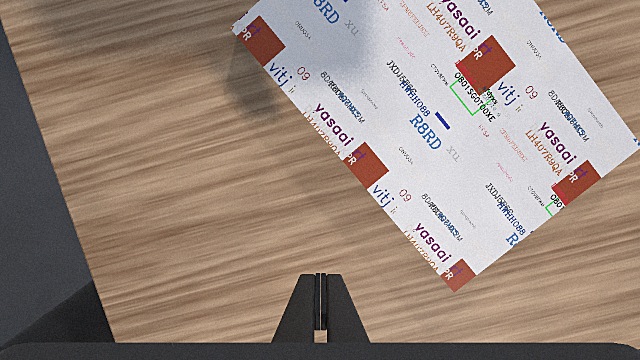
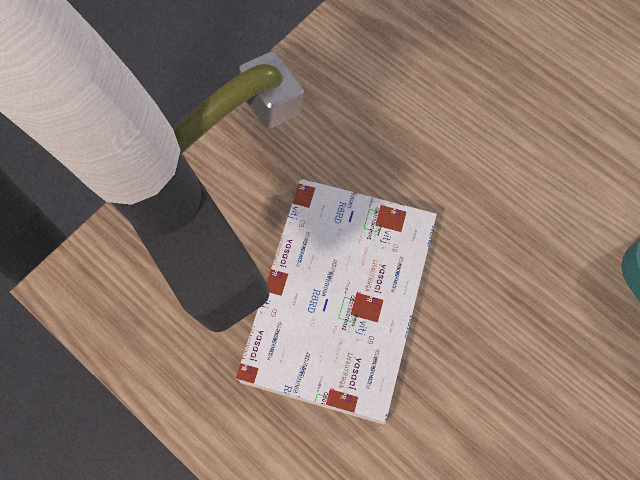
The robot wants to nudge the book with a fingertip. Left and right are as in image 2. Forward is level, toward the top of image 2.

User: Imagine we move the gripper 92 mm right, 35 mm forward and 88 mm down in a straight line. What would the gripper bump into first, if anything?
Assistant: The book
